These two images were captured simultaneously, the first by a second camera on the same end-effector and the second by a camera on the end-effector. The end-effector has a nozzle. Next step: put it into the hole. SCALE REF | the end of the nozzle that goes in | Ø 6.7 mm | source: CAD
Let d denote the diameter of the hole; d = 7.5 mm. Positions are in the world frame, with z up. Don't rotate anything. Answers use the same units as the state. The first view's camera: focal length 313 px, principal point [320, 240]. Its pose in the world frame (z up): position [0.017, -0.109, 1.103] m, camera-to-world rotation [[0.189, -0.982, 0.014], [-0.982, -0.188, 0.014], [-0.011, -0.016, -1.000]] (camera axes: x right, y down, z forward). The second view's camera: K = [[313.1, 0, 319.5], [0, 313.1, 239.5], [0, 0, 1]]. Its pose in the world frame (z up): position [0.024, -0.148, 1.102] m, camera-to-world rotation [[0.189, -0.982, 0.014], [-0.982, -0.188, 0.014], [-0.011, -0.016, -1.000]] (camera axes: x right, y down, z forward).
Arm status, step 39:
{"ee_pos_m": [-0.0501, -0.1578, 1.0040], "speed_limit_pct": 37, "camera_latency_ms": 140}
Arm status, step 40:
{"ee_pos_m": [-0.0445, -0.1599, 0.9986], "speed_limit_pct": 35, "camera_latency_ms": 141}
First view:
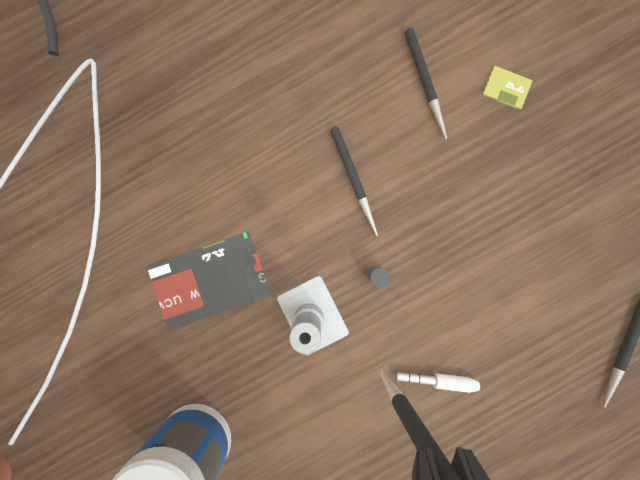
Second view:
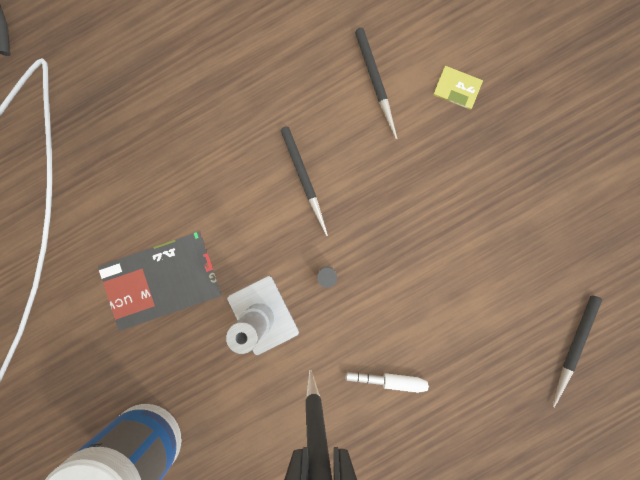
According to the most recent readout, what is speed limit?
35%

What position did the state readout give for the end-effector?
[-0.0445, -0.1599, 0.9986]
